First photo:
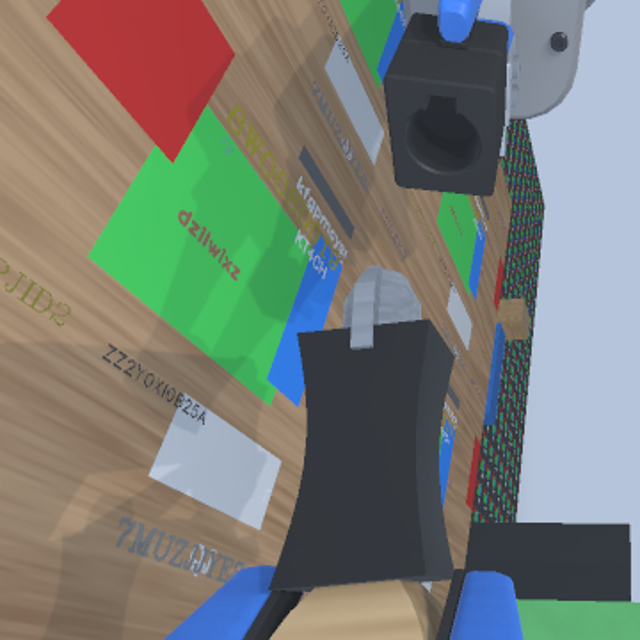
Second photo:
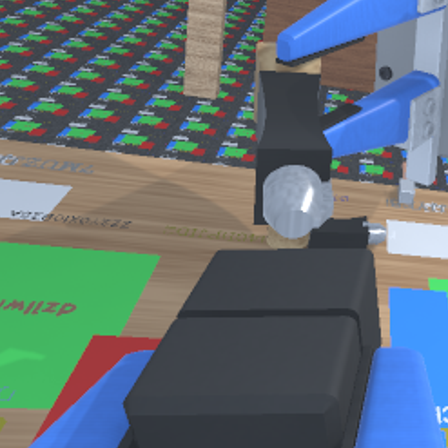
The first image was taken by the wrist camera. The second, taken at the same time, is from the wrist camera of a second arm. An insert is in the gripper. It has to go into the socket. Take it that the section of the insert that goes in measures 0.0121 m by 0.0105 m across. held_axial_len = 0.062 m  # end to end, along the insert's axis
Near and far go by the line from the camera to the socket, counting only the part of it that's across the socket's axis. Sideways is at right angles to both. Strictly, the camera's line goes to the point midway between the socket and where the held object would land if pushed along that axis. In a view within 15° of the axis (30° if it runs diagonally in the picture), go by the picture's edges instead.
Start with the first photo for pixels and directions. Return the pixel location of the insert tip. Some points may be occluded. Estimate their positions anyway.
(384, 280)
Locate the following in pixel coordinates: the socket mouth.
(442, 141)
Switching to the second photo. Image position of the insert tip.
(294, 224)
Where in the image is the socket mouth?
(301, 299)
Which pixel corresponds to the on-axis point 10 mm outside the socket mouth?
(319, 252)
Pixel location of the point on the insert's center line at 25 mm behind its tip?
(290, 145)
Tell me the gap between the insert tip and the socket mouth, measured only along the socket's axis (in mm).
24.6 mm
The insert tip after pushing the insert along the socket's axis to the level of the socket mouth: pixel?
(246, 328)
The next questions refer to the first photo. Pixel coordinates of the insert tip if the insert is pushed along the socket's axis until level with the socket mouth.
(415, 180)
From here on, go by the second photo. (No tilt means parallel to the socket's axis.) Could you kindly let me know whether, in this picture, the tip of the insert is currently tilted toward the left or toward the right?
The tip is tilted toward the right.
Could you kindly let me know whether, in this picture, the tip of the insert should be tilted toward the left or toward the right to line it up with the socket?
The tip should be tilted toward the left.
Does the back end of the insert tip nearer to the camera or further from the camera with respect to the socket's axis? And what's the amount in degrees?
nearer, 0.1 deg
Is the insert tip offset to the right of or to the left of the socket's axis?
left
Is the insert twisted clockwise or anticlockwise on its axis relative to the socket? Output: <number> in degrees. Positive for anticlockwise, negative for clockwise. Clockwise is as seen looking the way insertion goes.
+11.5
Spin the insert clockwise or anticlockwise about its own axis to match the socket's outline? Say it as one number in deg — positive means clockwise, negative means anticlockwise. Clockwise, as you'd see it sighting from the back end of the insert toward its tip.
+11.5
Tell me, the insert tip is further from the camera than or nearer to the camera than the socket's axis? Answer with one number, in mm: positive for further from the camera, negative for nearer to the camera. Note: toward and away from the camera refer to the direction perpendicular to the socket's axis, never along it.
+7.9
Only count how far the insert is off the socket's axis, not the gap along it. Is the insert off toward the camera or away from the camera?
away from the camera
